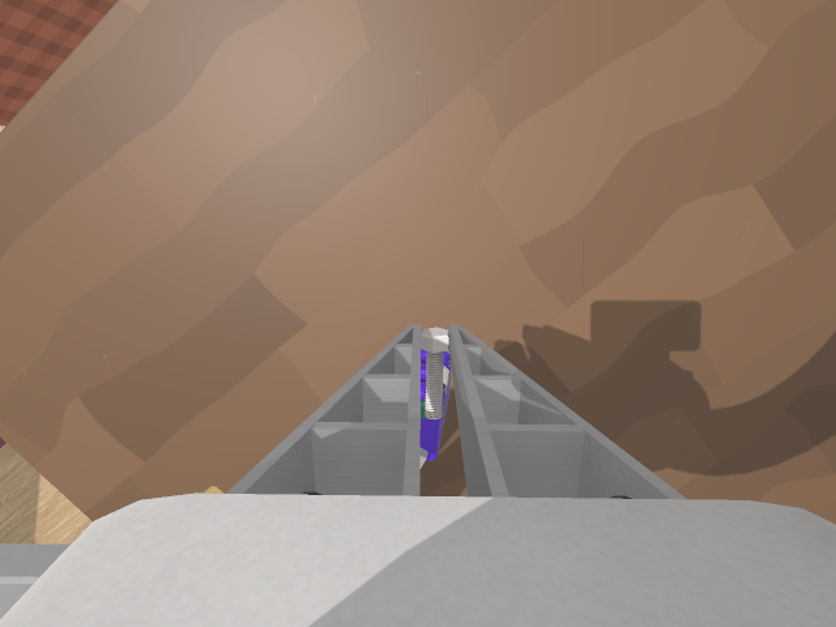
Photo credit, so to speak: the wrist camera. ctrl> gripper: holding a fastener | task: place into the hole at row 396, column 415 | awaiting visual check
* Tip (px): x=433, y=415
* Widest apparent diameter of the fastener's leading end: 17 px
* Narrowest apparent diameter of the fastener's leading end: 8 px
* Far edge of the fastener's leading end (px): x=433, y=411
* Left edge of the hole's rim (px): x=407, y=396
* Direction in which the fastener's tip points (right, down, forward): [-0.01, 0.96, 0.29]
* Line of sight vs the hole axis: 52.2°
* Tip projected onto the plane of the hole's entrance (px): x=433, y=416
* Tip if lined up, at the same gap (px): x=415, y=394
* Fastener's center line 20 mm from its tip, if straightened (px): x=435, y=367
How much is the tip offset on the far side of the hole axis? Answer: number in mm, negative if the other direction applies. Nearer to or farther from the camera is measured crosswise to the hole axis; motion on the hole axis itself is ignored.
-11.2
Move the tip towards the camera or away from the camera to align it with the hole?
Away
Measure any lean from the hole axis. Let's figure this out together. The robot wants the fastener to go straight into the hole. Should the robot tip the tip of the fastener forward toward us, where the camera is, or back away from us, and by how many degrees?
Back away from us, 10.7 degrees.
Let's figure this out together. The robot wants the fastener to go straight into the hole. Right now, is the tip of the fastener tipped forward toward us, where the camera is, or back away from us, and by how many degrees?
Forward toward us, 10.7 degrees.
